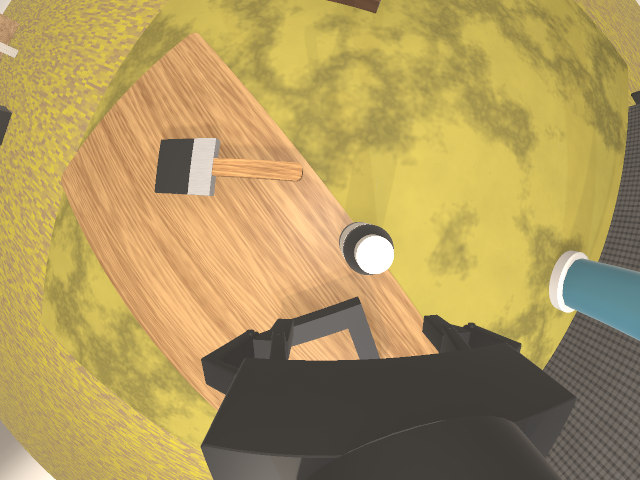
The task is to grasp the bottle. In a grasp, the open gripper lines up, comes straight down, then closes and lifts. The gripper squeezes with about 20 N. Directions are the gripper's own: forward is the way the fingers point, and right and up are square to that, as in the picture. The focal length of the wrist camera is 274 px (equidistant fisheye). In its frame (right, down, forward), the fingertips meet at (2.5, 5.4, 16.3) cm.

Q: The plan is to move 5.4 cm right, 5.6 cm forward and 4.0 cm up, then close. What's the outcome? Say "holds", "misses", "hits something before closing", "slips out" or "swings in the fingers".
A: hits something before closing

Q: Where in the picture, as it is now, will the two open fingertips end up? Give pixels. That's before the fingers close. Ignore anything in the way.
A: (367, 251) and (460, 250)
